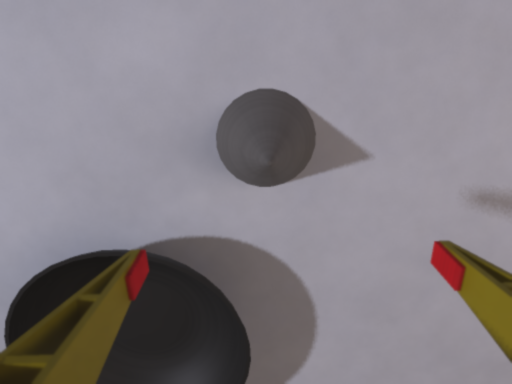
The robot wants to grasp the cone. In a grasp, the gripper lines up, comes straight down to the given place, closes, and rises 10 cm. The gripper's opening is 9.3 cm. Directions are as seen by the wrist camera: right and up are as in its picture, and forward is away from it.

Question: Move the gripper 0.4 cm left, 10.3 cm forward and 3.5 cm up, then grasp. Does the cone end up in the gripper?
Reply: No

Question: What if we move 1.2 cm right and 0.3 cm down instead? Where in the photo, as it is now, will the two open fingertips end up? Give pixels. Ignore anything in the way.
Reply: (184, 270) and (468, 262)

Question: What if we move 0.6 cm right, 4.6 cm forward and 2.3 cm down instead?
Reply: (192, 288) and (393, 283)
